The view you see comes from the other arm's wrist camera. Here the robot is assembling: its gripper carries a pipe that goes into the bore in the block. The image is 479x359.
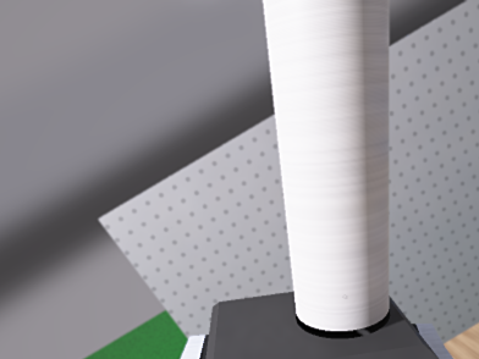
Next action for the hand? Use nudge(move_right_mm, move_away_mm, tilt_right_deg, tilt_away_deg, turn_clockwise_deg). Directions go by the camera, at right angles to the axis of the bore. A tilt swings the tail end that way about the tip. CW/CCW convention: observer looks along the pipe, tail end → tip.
nudge(0.0, 0.0, 0, 0, 0)
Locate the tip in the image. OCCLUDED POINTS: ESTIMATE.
(341, 307)
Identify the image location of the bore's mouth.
(342, 314)
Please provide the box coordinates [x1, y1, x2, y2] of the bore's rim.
[295, 294, 390, 338]
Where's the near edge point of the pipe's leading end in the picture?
(343, 330)
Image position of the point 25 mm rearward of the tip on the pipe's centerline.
(335, 194)
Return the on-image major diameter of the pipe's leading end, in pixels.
92
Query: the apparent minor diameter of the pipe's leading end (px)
42
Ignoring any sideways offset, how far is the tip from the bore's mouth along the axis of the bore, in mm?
2 mm
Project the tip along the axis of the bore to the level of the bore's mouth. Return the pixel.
(342, 314)
